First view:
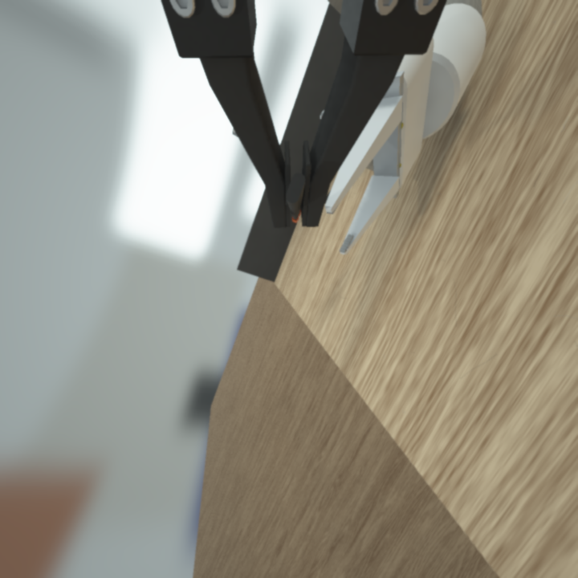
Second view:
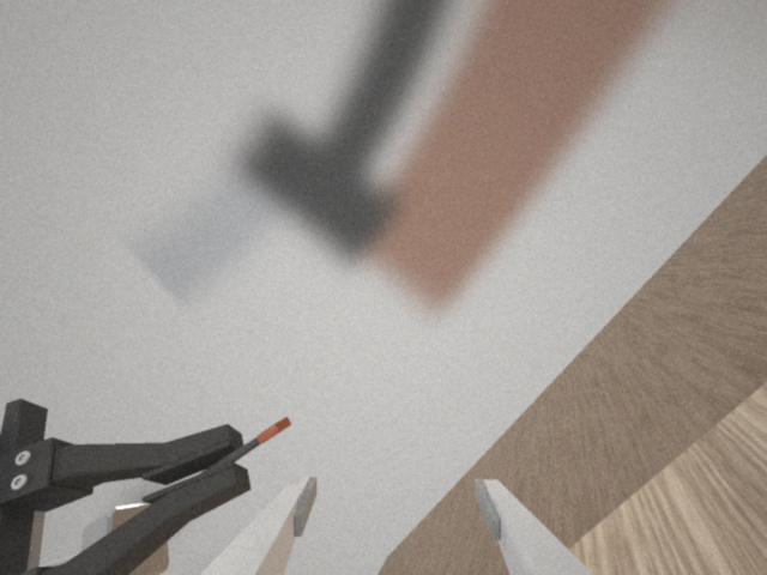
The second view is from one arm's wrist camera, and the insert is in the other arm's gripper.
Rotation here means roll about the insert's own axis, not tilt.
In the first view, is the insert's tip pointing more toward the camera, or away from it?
away
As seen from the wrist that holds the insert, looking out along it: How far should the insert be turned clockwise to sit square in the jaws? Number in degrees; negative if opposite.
-23
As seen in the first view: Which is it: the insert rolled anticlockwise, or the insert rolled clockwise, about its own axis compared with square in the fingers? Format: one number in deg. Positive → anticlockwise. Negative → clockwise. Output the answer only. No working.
-23
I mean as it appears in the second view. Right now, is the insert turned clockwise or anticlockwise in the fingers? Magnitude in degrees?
anticlockwise, 23 degrees
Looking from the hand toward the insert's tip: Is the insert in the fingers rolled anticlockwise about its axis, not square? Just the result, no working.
no
